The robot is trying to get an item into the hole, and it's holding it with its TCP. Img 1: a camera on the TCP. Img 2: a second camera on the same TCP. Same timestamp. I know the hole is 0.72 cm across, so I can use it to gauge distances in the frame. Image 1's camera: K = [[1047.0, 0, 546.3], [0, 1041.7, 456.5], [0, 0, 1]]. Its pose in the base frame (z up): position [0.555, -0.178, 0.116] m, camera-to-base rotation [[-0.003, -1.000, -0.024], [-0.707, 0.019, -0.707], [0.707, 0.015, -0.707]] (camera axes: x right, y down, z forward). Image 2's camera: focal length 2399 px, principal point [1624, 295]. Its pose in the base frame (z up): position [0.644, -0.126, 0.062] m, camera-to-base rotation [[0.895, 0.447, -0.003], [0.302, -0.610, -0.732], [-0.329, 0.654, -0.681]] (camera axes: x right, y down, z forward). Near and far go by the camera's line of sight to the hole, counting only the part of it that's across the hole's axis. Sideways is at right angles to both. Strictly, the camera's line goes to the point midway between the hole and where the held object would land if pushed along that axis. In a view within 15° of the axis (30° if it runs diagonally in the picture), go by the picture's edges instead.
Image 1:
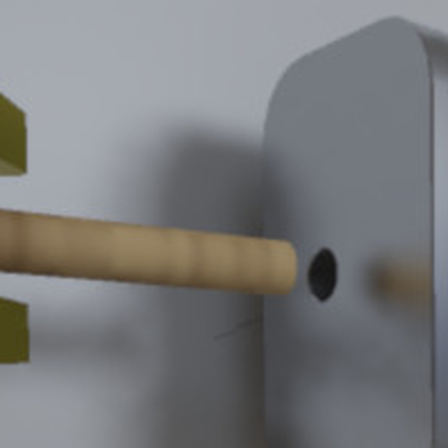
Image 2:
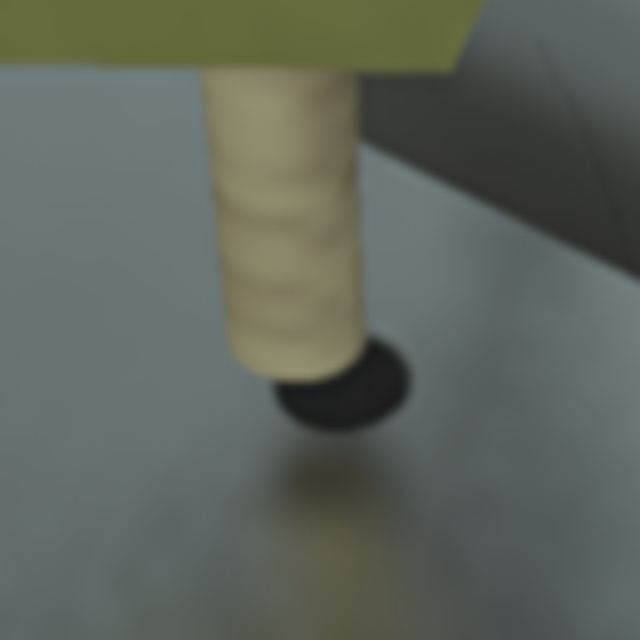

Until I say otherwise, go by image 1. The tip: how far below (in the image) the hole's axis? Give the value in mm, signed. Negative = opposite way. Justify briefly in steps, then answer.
Tip at [286, 268], hole at [322, 275]
Gap along the axis ≈ 7.1 mm
Pushed straight in, it lands at [332, 274]
Its miss has a component of 1.7 px up in the image
Scale that way ≈ 7.45 px/mm
Offset = 1.7 / 7.45 = 0.2 mm
Final answer: -0.2
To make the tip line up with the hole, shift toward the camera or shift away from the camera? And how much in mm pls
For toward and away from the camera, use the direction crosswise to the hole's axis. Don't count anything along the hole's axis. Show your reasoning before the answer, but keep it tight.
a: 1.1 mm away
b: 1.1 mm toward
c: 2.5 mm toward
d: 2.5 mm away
Image 1: tip at [286, 268], hole at [322, 275]
Image 2: tip at [297, 336], hole at [343, 381]
Let g be the gap along the axis, d the offset away from image 1's camera, and s the offset downward in image 1
s ≈ -0.2 mm
In image 1 it looks 4.6 mm out along the axis: 0.84 g + 0.54 d = 4.6
In image 2 it looks -1.9 mm across the axis (right is positive): 0.81 d - 0.59 s = -1.9
Solving: g = 7.1 mm, d = -2.5 mm
Final answer: d
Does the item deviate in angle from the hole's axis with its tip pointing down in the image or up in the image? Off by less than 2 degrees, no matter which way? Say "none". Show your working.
Tip at [286, 268]
30 mm back along its center line: [35, 244]
If it were straight, that would be at [43, 239]
The difference has a component of 6.0 px down in the image
At about 9.16 px/mm, that's 6.0 / 9.16 = 0.7 mm
Its rear end leans asin(0.7 / 30) = 1° that way, so its tip points up in the image
Final answer: none
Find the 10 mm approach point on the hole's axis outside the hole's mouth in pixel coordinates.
[255, 267]
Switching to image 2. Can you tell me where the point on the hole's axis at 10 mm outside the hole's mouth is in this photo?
[328, 278]
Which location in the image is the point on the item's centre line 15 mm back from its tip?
[284, 150]
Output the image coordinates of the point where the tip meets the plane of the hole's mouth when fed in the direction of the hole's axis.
[310, 408]
